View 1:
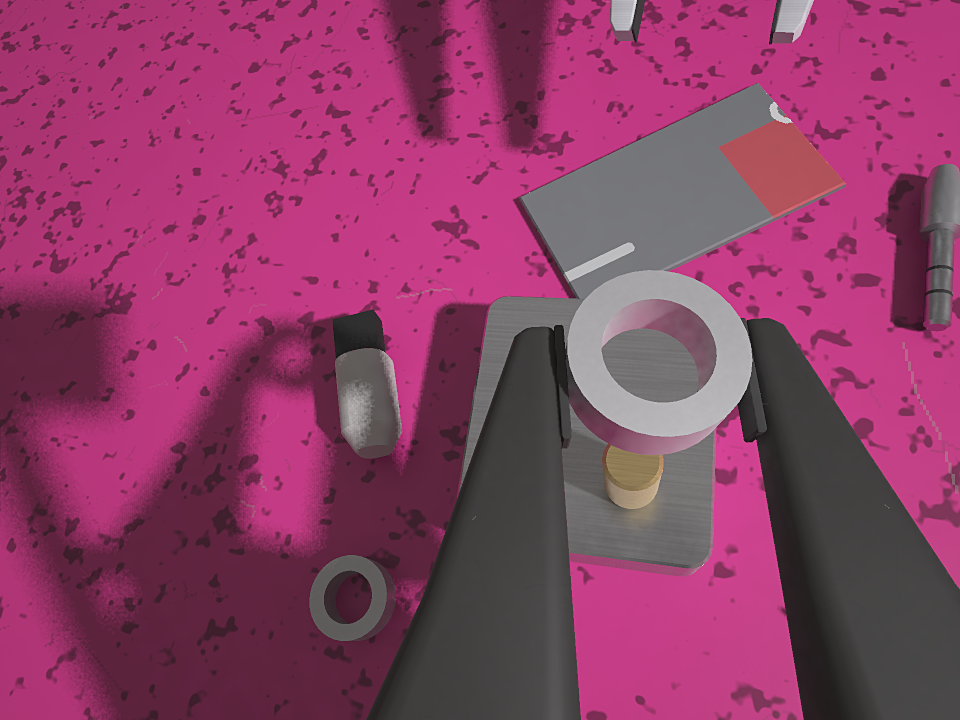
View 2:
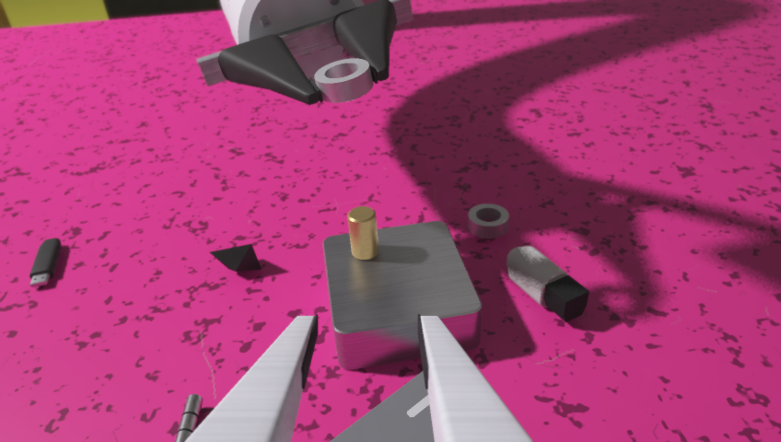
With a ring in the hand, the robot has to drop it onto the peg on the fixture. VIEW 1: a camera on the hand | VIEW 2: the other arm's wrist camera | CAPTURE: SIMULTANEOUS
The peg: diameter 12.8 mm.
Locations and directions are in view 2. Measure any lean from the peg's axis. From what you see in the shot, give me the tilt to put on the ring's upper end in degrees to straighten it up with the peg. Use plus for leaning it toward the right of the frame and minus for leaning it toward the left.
8°
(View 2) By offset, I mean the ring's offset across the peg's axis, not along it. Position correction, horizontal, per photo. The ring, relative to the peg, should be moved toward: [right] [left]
Right
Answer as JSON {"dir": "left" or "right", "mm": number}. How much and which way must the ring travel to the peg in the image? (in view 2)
{"dir": "right", "mm": 1}
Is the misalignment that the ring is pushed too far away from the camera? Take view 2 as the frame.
Yes
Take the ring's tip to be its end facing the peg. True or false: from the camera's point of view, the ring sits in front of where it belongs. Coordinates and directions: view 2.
False
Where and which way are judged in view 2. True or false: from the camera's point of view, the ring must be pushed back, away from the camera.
False
